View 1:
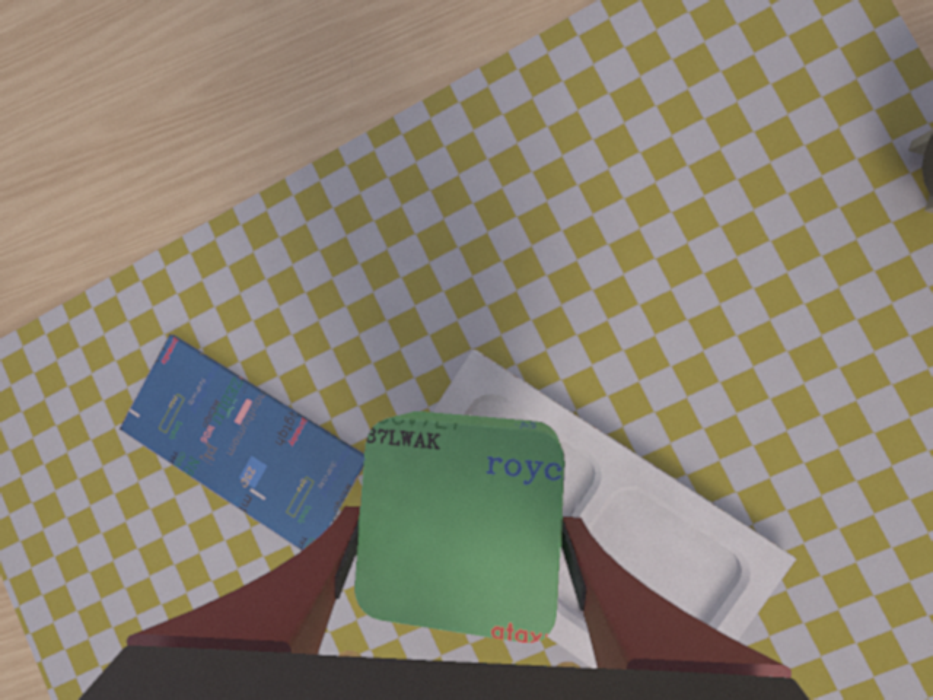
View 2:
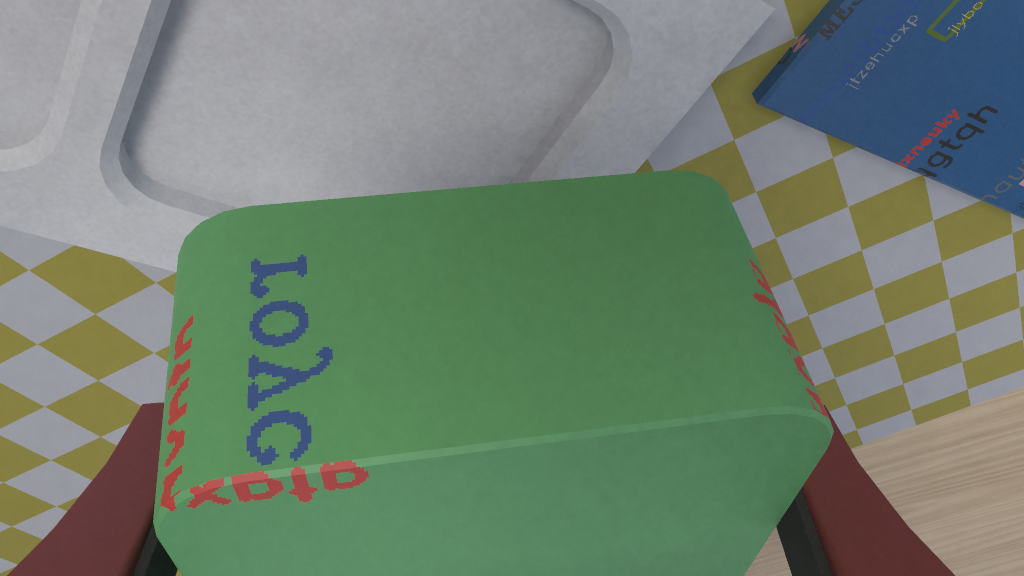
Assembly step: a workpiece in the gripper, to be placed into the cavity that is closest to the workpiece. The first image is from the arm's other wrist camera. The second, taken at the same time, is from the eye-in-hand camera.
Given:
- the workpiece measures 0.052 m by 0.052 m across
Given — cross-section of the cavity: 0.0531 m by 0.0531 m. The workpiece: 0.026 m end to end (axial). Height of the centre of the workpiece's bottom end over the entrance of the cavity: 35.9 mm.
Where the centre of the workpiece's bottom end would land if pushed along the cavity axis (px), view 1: x=481, y=471
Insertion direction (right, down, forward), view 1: [0.12, 0.01, 0.99]
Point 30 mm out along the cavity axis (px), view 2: x=371, y=289
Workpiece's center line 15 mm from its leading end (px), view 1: x=463, y=514
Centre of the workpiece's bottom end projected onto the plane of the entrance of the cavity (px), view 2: x=439, y=148
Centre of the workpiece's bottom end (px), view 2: x=465, y=353
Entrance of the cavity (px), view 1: x=506, y=487
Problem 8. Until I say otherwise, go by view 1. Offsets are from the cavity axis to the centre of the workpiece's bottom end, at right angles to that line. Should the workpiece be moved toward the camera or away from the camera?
away from the camera
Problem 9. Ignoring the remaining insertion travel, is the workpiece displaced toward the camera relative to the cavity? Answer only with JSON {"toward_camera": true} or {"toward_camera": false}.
{"toward_camera": true}
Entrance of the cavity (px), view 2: x=364, y=121
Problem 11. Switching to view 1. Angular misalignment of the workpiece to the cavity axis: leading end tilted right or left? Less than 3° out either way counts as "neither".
neither
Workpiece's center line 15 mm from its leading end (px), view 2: x=485, y=476
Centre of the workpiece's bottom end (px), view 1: x=471, y=500
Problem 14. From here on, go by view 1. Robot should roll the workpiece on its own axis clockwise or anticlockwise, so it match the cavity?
clockwise
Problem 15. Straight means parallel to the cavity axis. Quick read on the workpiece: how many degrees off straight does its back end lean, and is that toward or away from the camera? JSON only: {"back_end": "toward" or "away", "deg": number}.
{"back_end": "toward", "deg": 3}
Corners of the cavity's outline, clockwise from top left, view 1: x=485, y=390, x=604, y=469, x=527, y=584, x=412, y=504
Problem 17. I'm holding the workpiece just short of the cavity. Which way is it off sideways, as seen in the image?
Left.
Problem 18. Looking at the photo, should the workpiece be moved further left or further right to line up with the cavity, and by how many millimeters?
Further right, 10 mm
